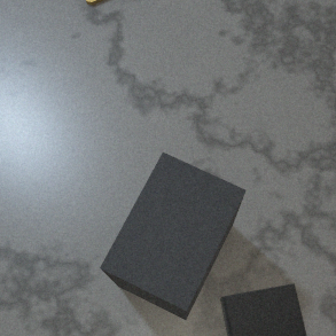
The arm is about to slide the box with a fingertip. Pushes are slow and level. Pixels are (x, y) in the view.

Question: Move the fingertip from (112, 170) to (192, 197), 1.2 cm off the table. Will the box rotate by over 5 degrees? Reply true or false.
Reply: true
